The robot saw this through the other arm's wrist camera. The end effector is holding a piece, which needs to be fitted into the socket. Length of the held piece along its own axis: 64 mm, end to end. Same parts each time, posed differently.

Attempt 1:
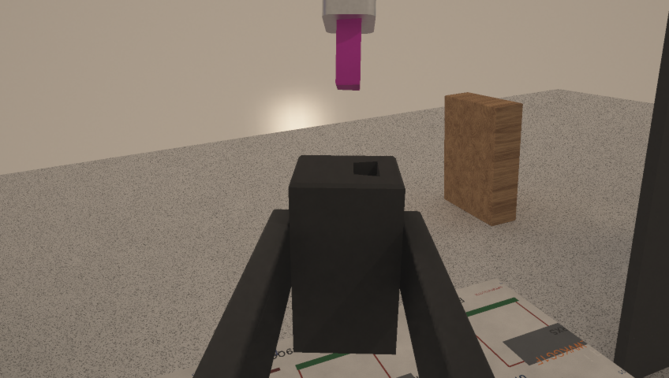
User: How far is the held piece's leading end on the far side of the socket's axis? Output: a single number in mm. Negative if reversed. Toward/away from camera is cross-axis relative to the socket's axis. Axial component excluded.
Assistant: 4.1

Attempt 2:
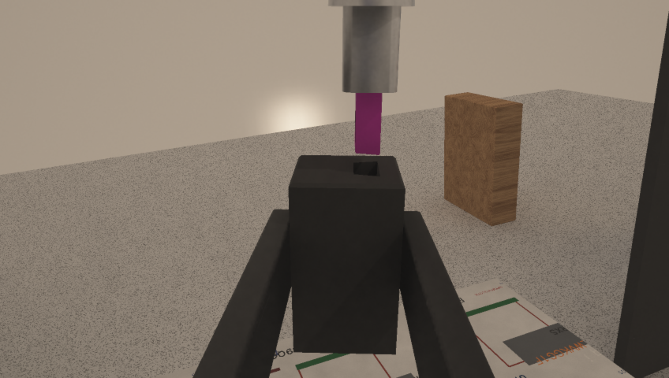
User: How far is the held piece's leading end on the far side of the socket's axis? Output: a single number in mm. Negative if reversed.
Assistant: 0.0

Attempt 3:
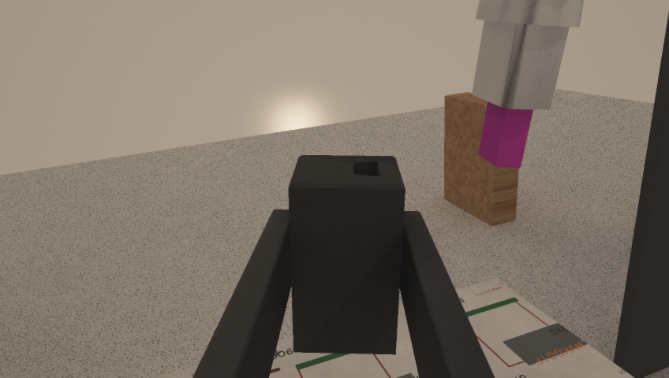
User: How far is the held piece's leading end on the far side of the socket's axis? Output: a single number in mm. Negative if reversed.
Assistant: 7.4

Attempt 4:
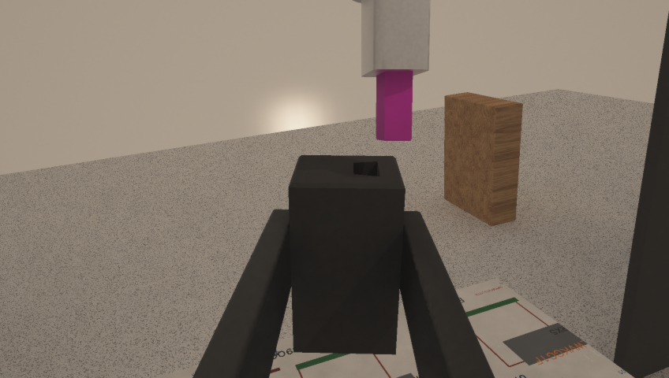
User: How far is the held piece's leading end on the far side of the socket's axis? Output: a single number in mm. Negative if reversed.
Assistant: -5.4

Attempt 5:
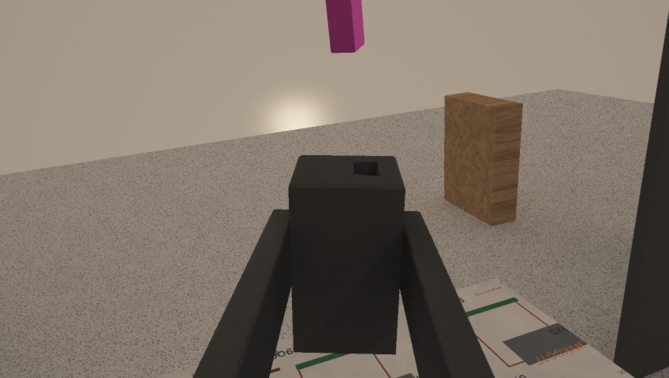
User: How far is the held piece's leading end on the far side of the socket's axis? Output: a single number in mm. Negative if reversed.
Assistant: 0.3

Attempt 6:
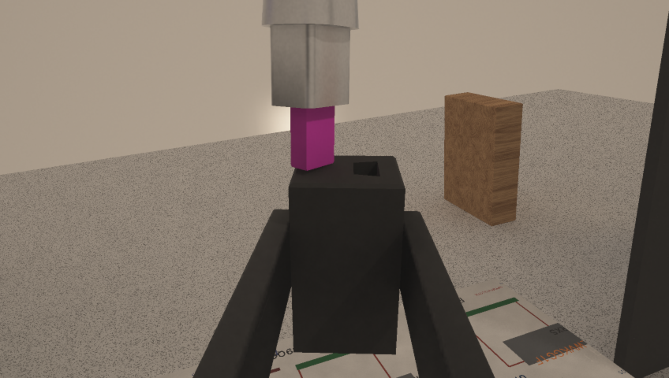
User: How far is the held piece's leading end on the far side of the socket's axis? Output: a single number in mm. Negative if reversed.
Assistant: 0.2

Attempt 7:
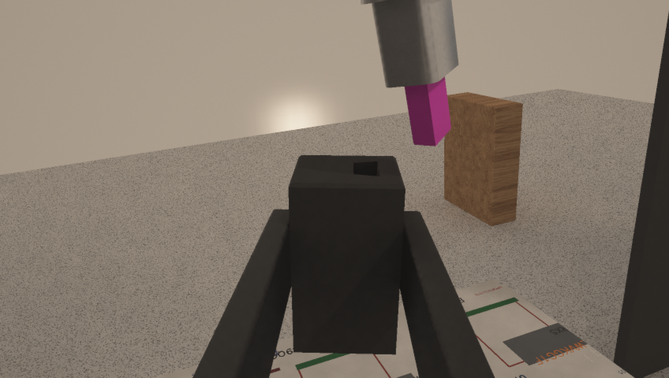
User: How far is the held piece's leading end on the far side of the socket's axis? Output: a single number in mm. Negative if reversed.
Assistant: -1.1

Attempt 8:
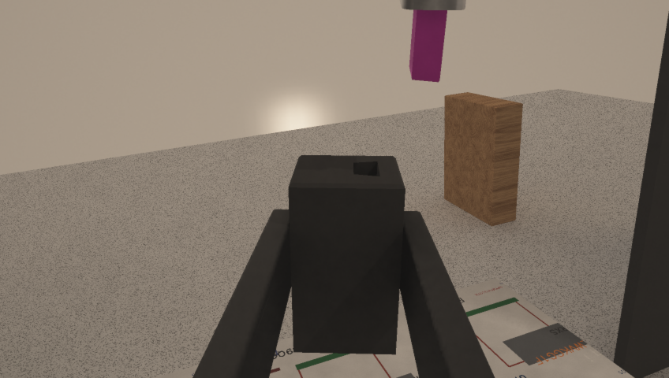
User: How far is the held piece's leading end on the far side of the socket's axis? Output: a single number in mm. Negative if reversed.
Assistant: -3.5
